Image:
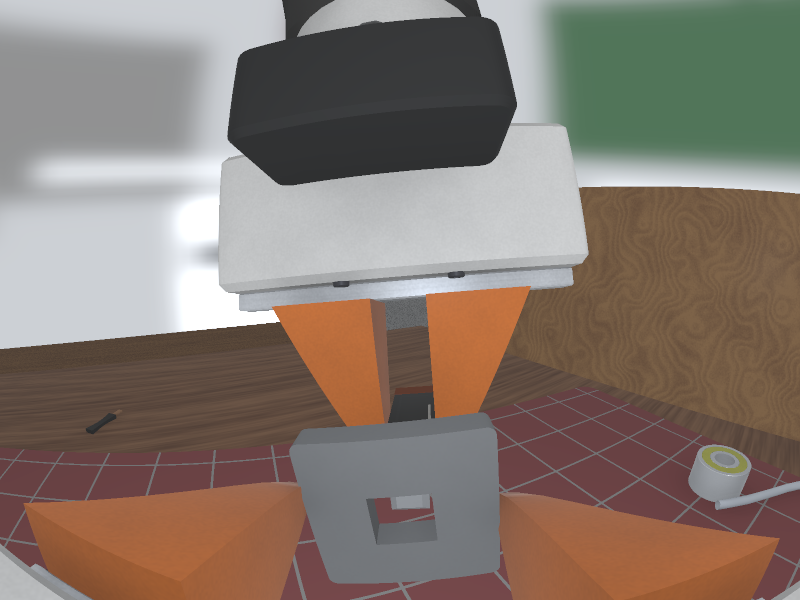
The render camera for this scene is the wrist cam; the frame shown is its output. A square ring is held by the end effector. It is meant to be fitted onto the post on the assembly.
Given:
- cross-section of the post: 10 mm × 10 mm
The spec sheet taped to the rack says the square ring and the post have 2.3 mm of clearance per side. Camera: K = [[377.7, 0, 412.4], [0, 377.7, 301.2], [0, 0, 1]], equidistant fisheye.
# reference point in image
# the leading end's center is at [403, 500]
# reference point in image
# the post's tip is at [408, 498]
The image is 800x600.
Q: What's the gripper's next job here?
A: Roll the square ring 2 degrees clockwise, as seen from its rear end. Then push it straight on.
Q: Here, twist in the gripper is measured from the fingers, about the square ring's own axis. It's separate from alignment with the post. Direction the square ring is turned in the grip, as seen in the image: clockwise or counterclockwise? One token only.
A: counterclockwise
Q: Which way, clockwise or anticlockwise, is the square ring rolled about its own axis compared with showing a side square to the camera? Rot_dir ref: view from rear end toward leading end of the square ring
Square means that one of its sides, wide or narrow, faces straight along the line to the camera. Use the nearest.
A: Anticlockwise
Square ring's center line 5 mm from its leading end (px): [403, 512]
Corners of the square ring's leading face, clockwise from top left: [297, 428], [489, 410], [494, 550], [336, 562]
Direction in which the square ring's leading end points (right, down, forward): [0.00, -0.11, 0.99]
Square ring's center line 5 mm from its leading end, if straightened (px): [402, 512]
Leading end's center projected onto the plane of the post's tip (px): [404, 494]
